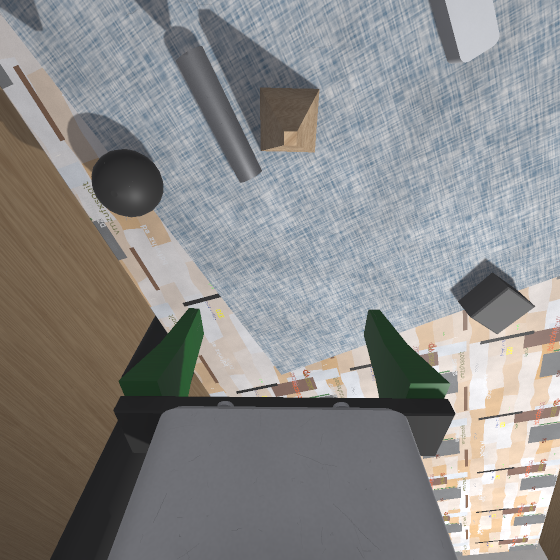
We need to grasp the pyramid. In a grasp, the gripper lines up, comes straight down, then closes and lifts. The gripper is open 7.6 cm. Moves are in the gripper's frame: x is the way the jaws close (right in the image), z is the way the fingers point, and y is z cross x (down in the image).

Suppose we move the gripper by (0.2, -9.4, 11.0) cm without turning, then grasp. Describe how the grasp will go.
The fingers miss it, and close on air.
